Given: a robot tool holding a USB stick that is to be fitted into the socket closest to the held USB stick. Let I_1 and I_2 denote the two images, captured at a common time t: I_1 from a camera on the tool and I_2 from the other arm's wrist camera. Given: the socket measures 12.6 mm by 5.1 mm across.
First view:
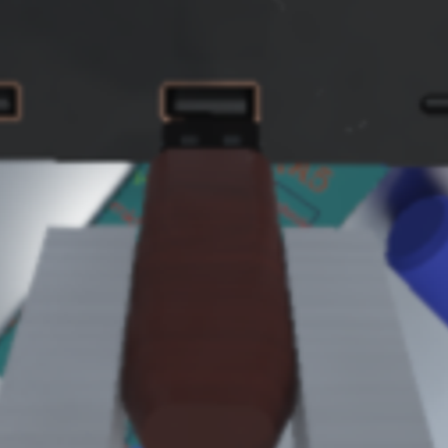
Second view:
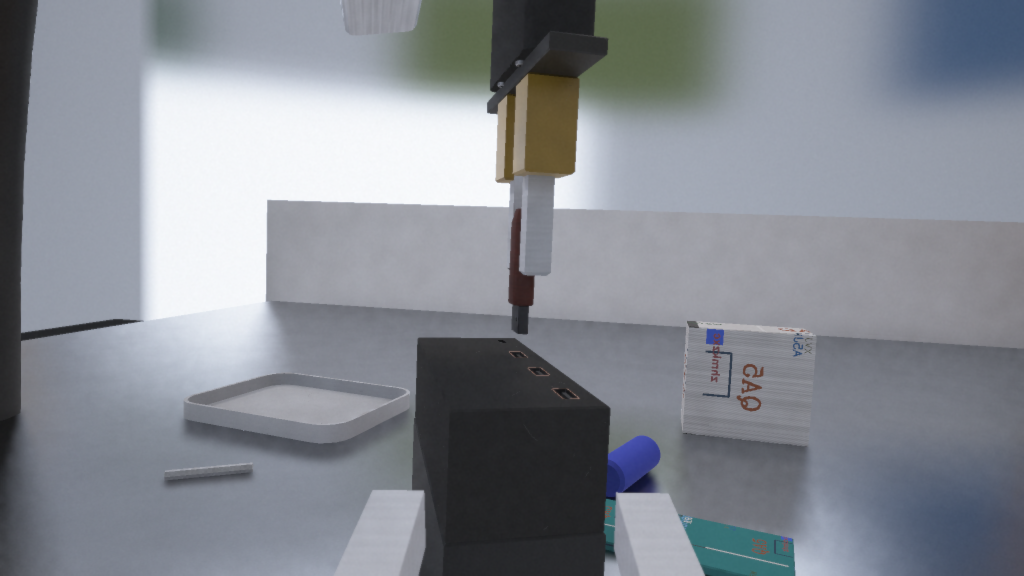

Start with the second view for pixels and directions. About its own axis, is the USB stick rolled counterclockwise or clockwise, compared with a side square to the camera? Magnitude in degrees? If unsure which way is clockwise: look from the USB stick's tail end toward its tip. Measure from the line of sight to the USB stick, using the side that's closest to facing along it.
14 degrees counterclockwise
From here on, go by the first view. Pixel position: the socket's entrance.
(210, 102)
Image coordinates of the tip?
(210, 136)
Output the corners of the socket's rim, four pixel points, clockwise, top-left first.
(164, 84), (257, 85), (257, 120), (164, 119)
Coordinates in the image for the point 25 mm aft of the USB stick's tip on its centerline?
(209, 245)
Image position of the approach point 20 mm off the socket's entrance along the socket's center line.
(210, 174)
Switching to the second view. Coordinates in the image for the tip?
(519, 332)
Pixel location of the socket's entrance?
(518, 354)
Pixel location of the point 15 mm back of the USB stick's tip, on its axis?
(520, 297)
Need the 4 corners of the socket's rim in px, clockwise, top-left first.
(509, 351), (520, 351), (527, 357), (515, 357)
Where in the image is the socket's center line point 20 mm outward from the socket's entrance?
(520, 308)
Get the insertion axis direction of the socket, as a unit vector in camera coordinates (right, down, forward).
[-0.04, 1.00, 0.07]
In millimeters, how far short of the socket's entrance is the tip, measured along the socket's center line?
10 mm
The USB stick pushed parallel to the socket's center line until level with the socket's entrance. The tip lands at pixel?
(518, 354)
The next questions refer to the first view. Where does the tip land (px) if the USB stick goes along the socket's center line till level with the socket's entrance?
(210, 103)
